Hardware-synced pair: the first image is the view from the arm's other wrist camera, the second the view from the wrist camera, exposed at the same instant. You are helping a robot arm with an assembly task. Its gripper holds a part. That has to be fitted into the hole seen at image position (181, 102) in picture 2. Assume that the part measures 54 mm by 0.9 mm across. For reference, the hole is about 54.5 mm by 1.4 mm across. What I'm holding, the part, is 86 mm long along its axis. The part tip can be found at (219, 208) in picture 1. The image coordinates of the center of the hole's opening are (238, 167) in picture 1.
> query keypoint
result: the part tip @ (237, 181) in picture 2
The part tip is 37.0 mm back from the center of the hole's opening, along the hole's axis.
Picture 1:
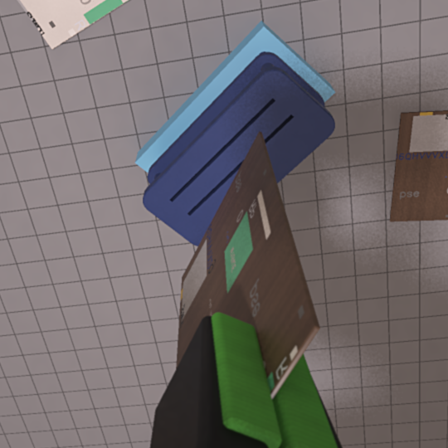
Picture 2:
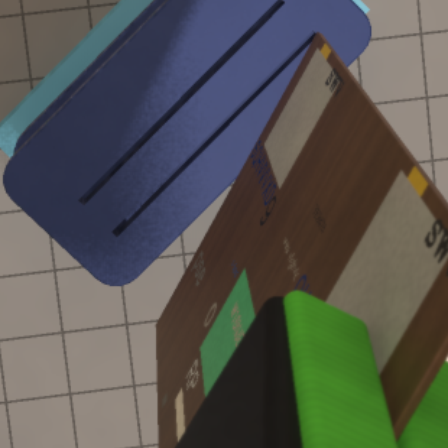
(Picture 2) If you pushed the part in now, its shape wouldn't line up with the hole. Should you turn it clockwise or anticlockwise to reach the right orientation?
Turn it clockwise.
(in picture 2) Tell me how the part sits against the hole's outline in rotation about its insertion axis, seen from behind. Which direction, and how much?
Counterclockwise, 17 degrees
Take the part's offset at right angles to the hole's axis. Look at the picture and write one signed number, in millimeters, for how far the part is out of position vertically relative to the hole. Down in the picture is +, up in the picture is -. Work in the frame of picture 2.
+5.1 mm
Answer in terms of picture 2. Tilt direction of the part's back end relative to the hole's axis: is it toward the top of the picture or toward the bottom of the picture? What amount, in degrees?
down, 4 deg
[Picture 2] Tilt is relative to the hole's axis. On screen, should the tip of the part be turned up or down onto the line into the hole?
down
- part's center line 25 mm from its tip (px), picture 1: (222, 251)
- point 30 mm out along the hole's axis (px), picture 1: (242, 210)
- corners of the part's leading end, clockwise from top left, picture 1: (256, 135), (259, 136), (186, 274), (183, 273)
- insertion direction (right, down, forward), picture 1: [0.06, -0.43, 0.90]
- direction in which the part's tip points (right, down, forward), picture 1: [0.06, -0.36, 0.93]
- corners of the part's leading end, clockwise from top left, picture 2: (312, 39), (317, 41), (164, 319), (159, 316)
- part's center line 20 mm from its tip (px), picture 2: (249, 231)
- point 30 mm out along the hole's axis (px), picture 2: (189, 139)
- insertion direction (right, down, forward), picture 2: [-0.05, -0.09, 0.99]
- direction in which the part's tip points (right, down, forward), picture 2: [-0.04, -0.16, 0.99]
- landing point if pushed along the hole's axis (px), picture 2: (219, 128)
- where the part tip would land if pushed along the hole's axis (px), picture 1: (217, 155)
